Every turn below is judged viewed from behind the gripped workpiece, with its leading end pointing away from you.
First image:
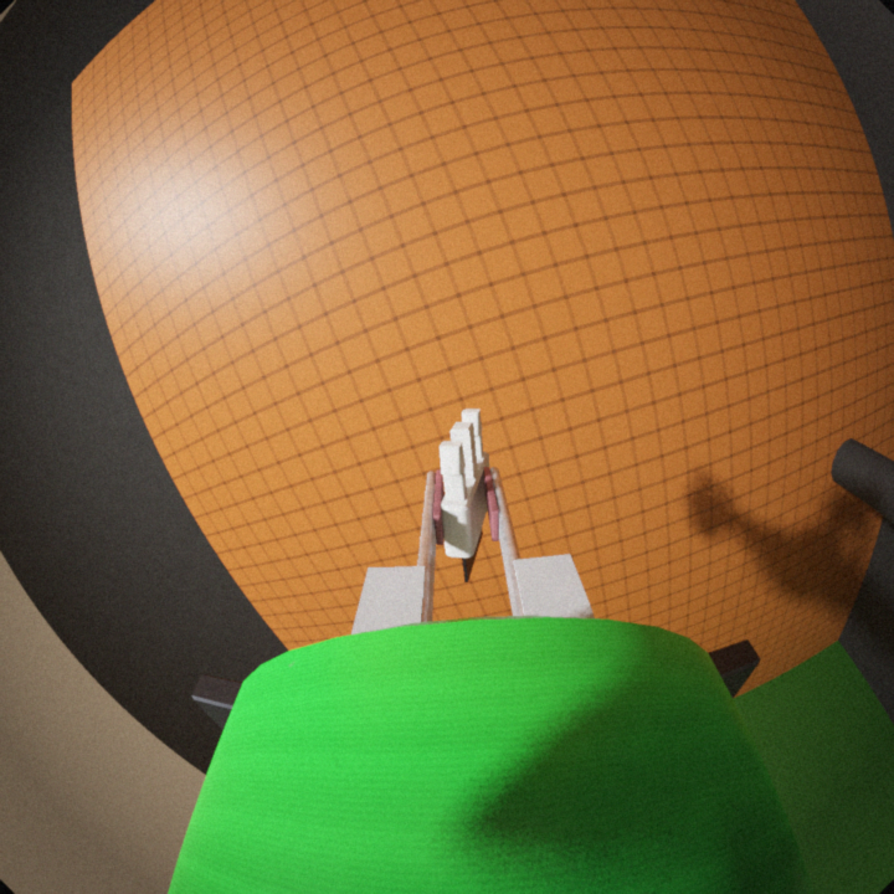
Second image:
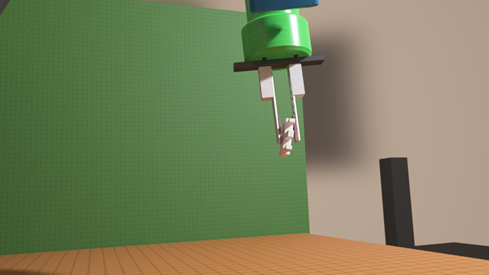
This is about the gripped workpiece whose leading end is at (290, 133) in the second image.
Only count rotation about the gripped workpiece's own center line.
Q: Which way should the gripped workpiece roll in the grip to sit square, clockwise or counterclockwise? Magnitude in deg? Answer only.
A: 14° clockwise
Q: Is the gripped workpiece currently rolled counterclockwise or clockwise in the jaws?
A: Counterclockwise
